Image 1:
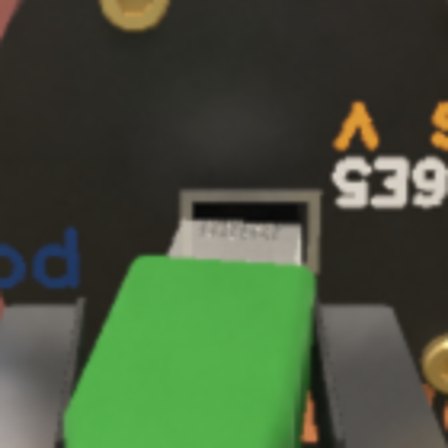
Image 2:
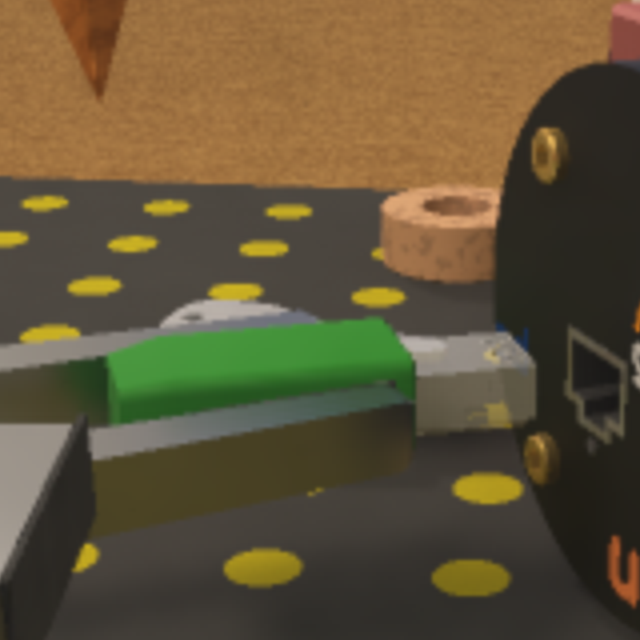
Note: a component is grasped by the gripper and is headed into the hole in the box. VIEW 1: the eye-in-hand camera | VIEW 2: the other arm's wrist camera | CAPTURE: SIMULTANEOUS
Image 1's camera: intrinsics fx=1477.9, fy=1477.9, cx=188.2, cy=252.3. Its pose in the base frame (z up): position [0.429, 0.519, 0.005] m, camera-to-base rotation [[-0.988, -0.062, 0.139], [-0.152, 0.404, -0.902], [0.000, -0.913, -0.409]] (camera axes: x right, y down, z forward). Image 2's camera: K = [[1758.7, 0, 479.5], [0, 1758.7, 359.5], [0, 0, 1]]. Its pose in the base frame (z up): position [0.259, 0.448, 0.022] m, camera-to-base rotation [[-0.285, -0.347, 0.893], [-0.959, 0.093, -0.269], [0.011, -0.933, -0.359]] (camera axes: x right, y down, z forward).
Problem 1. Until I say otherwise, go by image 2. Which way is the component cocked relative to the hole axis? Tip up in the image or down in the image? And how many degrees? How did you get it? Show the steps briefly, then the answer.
Tip at (522, 374)
30 mm back along its center line: (272, 397)
If it were straight, that would be at (282, 413)
The difference has a component of 18.1 px up in the image
At about 8.85 px/mm, that's 18.1 / 8.85 = 2.0 mm
Its tail end leans asin(2.0 / 30) = 4° that way, so its tip points down in the image
Answer: Down, 4 degrees
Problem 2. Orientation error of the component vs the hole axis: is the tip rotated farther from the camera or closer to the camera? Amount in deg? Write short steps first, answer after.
If it were straight, the component would be seen about 65° from end-on
It's seen about 72° from end-on
Its tail end leans 72 - 65 = 7° farther from the camera, so its tip points closer to the camera
Answer: Closer, 7 degrees
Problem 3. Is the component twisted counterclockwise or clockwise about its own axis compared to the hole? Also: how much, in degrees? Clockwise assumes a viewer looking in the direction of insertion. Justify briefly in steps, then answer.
Across its tip, its midline runs from (521, 408) to (523, 339)
Matched to the hole, that would run from (521, 408) to (523, 339)
So it's rolled about 0°
Answer: 0 degrees
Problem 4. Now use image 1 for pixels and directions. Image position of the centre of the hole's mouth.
(250, 233)
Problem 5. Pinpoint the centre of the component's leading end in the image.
(241, 253)
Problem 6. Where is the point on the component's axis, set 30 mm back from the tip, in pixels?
(198, 402)
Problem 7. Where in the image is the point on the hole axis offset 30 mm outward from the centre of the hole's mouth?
(263, 371)
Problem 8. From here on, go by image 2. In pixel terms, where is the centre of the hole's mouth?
(595, 380)
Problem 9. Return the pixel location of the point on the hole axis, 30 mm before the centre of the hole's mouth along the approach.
(364, 419)
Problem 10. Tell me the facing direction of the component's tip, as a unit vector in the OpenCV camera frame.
[0.96, -0.09, 0.28]
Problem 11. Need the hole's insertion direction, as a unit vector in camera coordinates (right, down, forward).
[0.90, -0.14, 0.40]
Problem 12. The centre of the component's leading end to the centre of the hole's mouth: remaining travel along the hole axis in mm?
9.4 mm
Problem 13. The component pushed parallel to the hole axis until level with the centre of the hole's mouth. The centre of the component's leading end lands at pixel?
(591, 362)
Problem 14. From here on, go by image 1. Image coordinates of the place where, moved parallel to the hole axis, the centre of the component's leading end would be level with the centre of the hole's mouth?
(238, 216)
